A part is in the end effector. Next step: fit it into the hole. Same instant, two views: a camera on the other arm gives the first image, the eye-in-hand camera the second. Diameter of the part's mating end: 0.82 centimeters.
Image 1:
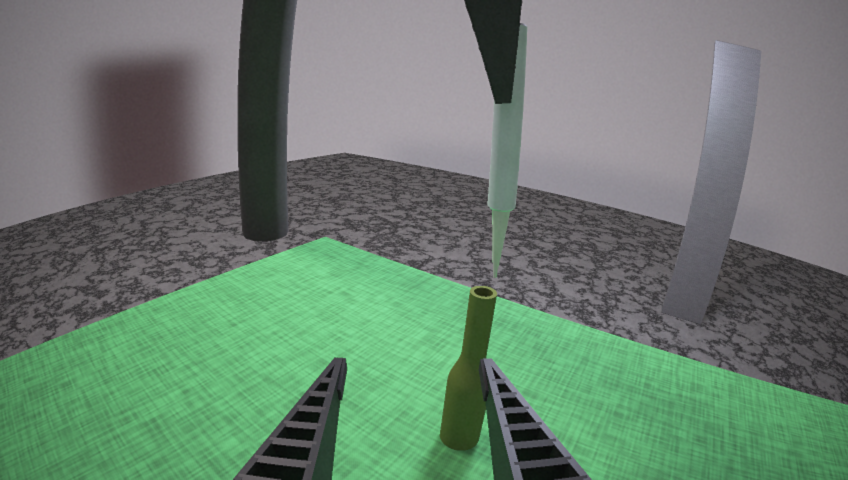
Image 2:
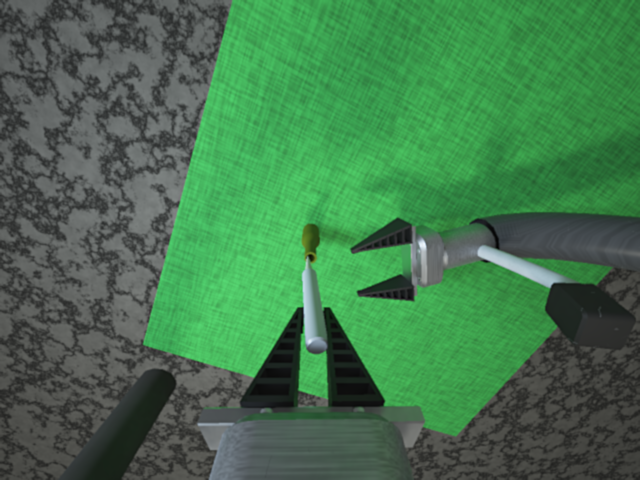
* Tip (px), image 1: (494, 276)
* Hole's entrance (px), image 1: (483, 292)
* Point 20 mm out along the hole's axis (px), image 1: (489, 252)
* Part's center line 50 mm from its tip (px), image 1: (504, 172)
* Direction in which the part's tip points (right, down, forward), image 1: [-0.02, 0.91, 0.40]
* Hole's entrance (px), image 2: (310, 258)
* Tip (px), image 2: (307, 257)
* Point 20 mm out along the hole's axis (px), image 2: (310, 266)
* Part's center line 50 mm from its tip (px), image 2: (310, 284)
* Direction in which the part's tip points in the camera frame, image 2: [-0.10, -0.36, 0.93]
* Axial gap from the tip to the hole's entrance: 7 mm
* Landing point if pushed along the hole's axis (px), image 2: (307, 254)
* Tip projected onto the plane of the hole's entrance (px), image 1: (492, 290)
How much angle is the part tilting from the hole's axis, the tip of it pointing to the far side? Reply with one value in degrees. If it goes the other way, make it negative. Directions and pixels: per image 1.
4
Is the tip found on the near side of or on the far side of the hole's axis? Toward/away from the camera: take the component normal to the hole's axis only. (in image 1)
Far side
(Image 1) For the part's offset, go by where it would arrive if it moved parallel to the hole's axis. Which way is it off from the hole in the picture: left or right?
Right
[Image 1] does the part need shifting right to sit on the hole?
no
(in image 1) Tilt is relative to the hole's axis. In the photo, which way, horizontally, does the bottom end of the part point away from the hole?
Right
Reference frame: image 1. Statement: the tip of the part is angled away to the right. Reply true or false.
true
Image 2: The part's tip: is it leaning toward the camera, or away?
toward
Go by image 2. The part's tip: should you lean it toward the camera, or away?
away
